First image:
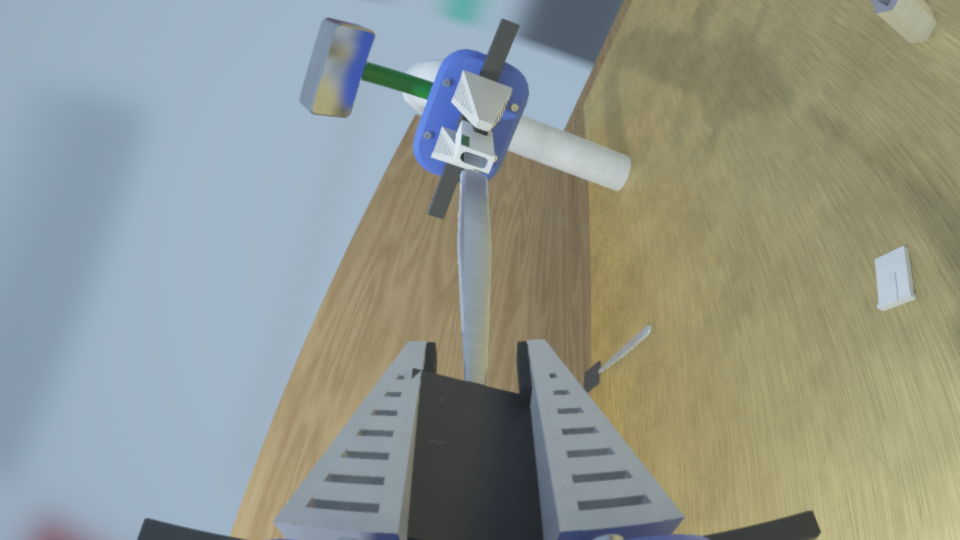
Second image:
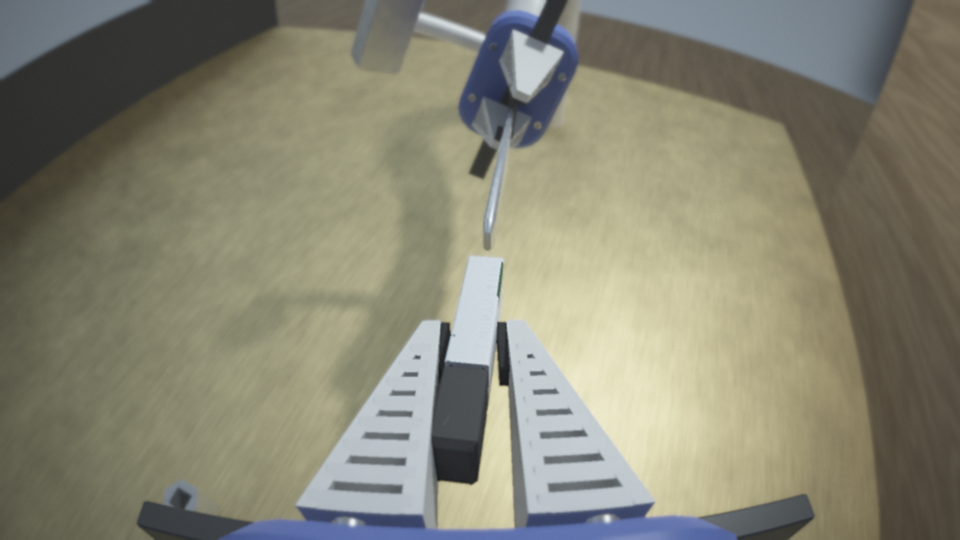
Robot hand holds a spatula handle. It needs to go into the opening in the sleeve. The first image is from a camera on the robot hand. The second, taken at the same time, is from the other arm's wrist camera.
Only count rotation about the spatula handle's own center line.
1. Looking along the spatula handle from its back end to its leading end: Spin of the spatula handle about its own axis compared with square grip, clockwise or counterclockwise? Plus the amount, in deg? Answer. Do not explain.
clockwise, 21.4°

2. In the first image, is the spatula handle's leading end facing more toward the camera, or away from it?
away

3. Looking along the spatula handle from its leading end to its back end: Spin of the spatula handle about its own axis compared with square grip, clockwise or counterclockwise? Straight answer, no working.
counterclockwise

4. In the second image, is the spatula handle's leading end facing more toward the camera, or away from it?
toward

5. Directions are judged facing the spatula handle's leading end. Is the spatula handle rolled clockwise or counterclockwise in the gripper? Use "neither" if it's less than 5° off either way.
counterclockwise
